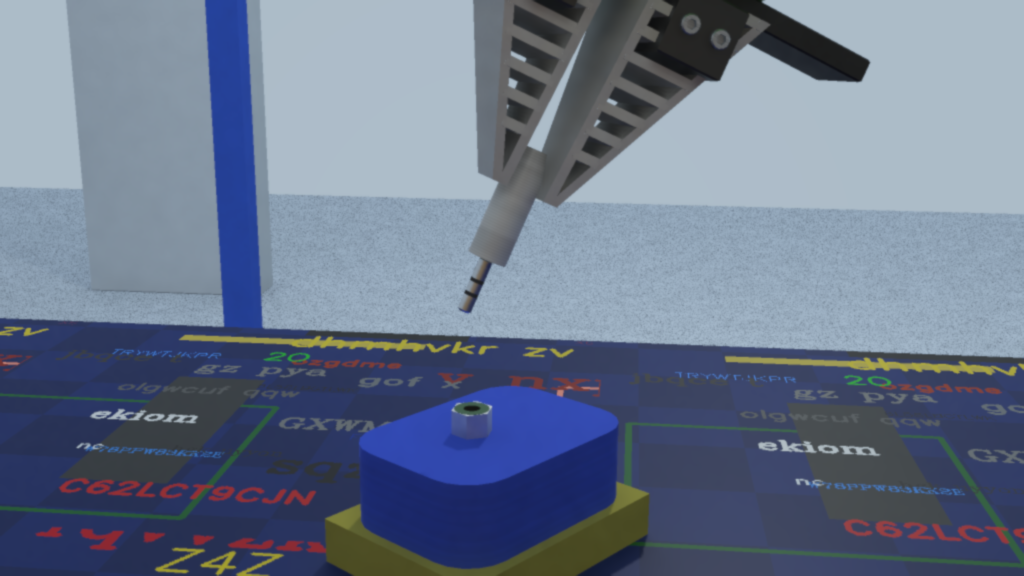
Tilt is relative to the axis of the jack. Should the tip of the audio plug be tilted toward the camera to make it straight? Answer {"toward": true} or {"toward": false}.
{"toward": false}
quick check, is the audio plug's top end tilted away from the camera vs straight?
yes
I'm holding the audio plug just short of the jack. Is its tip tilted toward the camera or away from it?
Toward the camera.
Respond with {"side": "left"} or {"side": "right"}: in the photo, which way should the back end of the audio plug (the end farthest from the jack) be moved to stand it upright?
{"side": "left"}
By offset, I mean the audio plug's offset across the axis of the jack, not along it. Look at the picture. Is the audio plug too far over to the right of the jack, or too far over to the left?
left
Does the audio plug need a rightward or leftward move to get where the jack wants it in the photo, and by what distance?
Rightward, 2.0 mm
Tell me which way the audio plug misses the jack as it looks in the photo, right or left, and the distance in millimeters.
Left, 2.0 millimeters
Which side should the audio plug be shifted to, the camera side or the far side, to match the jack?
The camera side, 6.2 mm.
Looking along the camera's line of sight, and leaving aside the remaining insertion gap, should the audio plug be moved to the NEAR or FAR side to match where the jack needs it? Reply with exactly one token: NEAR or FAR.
NEAR
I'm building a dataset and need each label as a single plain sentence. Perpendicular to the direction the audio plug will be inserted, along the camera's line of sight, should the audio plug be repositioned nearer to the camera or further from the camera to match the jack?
It should be repositioned nearer to the camera.
